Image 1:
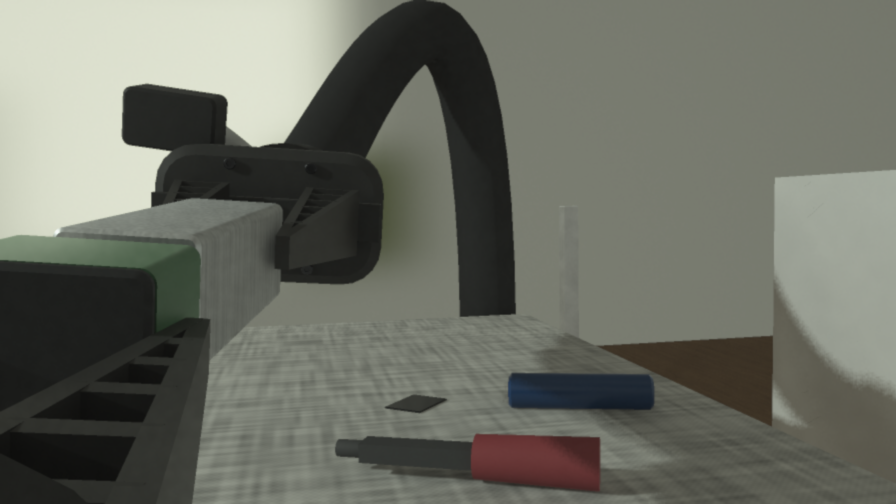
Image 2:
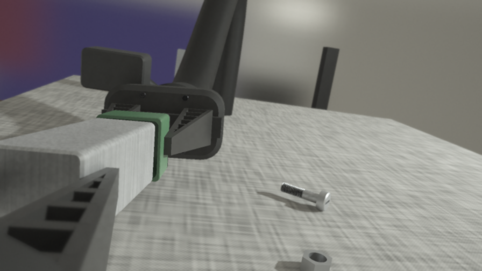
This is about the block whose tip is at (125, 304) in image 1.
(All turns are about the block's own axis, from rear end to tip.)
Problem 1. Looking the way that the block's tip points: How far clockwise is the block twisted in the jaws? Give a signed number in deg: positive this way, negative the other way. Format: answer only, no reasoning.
0

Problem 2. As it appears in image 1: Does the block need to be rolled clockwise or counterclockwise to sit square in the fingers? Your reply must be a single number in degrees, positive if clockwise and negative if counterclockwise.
0

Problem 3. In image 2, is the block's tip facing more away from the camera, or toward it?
Away

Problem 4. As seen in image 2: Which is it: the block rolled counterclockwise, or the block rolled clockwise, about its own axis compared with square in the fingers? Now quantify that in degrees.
0°
